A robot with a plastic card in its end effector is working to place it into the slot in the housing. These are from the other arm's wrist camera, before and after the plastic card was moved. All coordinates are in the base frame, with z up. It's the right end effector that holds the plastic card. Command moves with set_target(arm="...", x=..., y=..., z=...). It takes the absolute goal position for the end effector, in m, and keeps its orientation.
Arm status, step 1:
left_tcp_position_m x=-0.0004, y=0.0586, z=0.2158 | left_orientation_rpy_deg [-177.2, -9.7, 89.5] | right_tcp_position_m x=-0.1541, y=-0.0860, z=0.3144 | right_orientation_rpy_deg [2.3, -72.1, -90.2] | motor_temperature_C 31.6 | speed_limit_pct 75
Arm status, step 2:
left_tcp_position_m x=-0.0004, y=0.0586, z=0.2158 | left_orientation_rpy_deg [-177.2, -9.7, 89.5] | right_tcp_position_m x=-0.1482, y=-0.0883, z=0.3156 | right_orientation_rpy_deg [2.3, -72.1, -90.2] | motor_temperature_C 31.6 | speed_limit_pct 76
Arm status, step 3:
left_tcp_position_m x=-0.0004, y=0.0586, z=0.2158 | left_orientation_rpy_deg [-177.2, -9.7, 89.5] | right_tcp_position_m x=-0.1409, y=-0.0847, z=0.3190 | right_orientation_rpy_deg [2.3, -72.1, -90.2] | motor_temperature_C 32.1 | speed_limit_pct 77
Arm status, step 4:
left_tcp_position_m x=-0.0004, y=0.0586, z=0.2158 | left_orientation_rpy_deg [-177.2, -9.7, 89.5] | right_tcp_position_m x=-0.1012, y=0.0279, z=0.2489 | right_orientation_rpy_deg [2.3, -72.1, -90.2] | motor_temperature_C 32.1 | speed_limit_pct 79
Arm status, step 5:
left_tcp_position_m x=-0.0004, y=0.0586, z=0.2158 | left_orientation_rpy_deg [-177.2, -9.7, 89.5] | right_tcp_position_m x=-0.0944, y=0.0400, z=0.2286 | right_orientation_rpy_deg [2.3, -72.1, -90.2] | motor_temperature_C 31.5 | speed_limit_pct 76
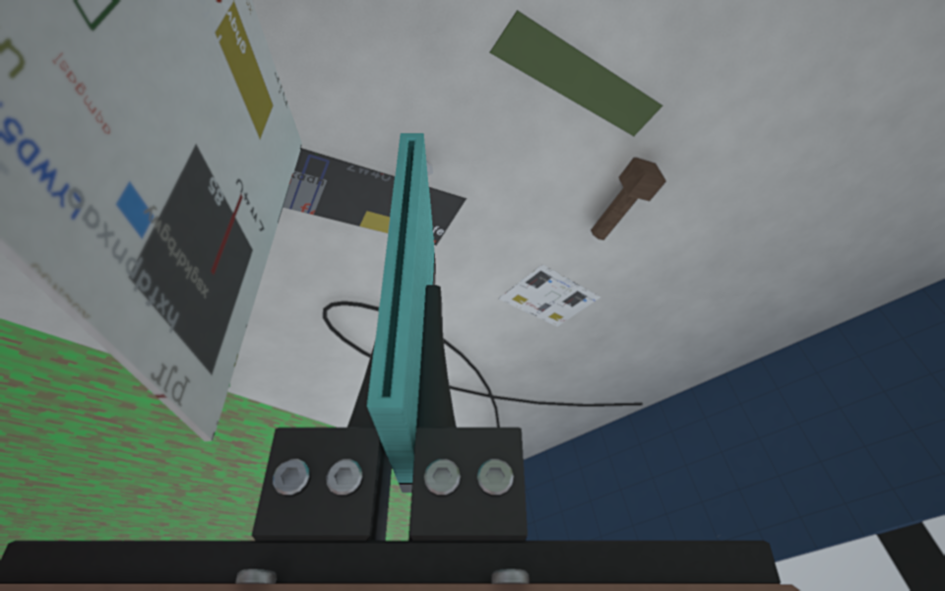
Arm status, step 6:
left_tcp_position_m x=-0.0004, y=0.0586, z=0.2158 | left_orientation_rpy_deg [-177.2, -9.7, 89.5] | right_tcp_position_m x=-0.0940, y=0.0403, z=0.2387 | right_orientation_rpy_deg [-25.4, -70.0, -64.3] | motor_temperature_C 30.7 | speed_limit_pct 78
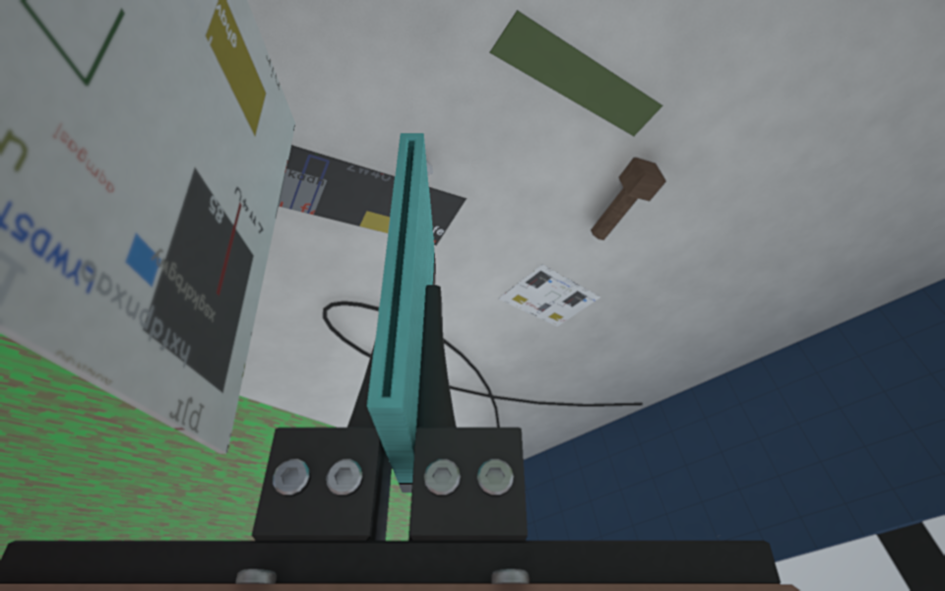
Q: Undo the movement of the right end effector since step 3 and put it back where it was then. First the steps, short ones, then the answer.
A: Now at x=-0.0940, y=0.0403, z=0.2387
Move by x=-0.0469, y=-0.1250, z=0.0803
x: -0.0940 - 0.0469 = -0.1409
y: 0.0403 - 0.1250 = -0.0847
z: 0.2387 + 0.0803 = 0.3190
Answer: set_target(arm="right", x=-0.1409, y=-0.0847, z=0.3190)
